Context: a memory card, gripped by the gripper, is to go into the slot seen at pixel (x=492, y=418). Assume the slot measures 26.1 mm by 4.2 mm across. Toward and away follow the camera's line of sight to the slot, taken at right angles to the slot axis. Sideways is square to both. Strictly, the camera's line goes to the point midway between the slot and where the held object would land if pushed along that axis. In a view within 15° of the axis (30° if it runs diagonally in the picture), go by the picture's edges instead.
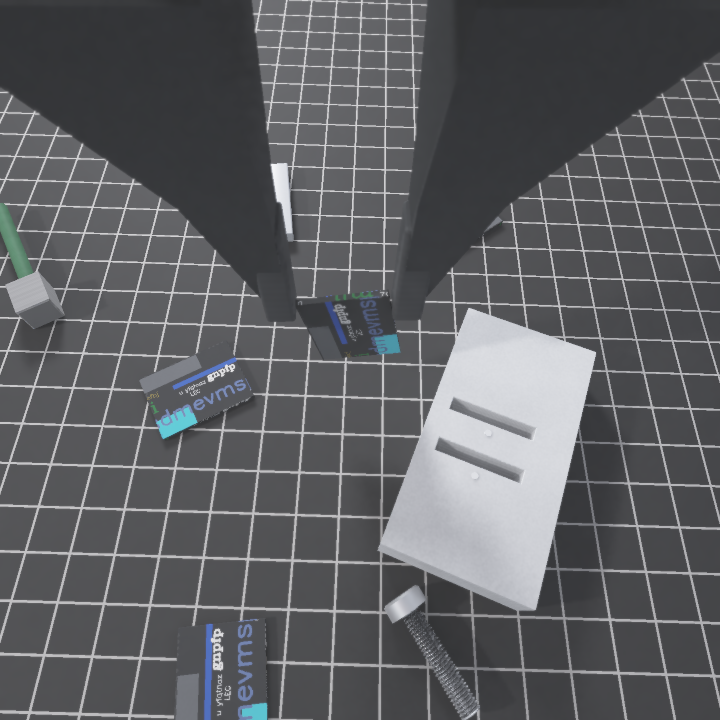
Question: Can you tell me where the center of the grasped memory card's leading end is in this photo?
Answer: (361, 353)

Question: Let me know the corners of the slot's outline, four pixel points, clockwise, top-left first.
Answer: (453, 396), (536, 428), (532, 440), (449, 408)

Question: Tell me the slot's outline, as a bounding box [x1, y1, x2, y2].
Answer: [449, 396, 536, 440]

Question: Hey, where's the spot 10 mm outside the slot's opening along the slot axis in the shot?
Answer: (501, 406)

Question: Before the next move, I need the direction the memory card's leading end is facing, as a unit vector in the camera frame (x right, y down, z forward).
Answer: [0.16, 0.43, 0.89]

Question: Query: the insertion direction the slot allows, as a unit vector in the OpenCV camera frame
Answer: [-0.02, 0.44, 0.90]

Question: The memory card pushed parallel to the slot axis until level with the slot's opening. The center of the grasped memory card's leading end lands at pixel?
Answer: (360, 361)

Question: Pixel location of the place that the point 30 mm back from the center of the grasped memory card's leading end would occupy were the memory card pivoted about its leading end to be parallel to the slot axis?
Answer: (364, 300)

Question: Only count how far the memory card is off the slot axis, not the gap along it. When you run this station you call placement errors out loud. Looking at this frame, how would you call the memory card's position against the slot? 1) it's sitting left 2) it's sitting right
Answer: 1

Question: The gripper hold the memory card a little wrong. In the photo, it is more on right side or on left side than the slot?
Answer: Left side

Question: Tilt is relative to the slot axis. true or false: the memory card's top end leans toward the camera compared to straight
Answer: true

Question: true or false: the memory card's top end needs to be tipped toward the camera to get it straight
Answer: false

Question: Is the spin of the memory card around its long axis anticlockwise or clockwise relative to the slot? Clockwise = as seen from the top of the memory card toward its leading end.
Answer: anticlockwise

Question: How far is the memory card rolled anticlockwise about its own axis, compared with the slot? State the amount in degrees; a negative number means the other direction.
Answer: 24

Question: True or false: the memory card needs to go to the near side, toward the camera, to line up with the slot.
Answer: True

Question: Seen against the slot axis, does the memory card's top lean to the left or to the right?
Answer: left

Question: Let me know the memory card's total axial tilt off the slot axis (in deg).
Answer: 10°
